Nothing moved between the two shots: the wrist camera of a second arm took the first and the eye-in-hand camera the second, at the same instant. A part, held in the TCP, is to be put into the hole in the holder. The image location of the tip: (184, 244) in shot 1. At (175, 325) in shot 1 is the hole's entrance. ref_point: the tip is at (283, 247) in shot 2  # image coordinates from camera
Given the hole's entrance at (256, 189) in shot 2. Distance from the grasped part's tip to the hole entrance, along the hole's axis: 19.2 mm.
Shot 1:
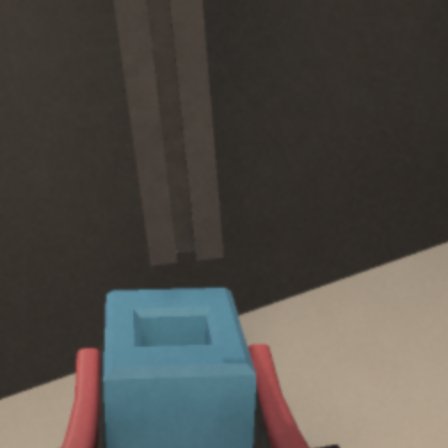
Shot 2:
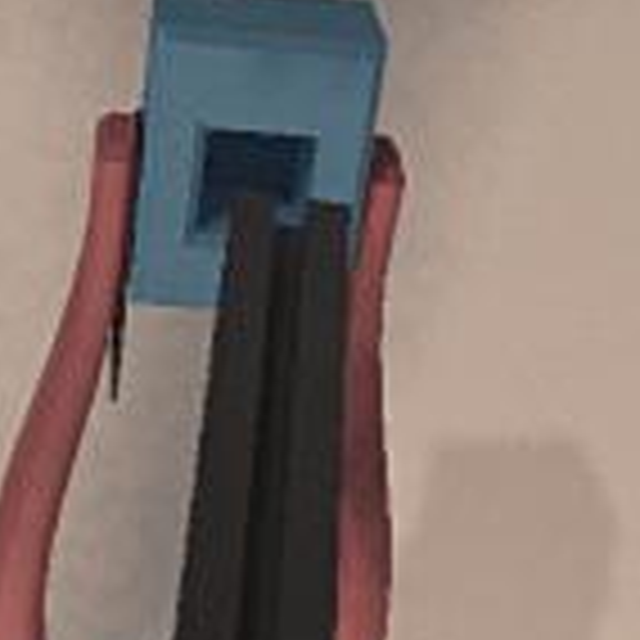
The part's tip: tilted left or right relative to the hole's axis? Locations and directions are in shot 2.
Right

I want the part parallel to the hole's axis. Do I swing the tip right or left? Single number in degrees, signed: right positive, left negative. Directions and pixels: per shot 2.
-8

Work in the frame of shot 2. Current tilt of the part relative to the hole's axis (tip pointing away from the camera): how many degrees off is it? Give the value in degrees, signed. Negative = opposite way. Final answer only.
-4

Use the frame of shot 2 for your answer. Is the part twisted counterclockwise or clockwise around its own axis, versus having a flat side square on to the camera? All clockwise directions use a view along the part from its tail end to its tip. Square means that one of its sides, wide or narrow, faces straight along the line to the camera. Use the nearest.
Clockwise

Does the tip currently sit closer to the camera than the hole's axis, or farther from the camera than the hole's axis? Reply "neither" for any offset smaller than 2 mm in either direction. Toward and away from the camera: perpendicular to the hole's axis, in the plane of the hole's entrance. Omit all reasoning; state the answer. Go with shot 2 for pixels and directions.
neither

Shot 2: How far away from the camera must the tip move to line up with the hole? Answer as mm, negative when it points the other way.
-0.5

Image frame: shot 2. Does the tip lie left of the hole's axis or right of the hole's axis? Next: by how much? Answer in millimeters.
Right, 2.0 mm

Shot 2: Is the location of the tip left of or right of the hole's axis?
Right
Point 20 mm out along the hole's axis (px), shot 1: (175, 241)
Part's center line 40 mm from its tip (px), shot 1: (163, 54)
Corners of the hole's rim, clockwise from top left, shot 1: (139, 311), (206, 309), (213, 340), (141, 343)
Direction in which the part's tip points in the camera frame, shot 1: [0.11, 0.85, 0.52]
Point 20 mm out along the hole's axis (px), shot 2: (268, 249)
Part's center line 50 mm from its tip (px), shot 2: (264, 472)
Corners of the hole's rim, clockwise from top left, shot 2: (207, 131), (320, 141), (304, 246), (195, 237)
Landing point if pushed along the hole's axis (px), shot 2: (271, 190)
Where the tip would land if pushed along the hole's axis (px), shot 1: (184, 325)

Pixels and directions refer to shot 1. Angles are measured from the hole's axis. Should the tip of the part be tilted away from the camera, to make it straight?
No

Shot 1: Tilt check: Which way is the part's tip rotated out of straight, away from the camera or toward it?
The tip is rotated 7° away from the camera.

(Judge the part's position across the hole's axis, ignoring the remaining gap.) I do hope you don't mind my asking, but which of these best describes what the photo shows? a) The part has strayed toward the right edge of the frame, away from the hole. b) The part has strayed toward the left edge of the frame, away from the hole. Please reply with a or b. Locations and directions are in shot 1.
a

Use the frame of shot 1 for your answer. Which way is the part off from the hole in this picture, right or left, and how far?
Right, 2.0 mm
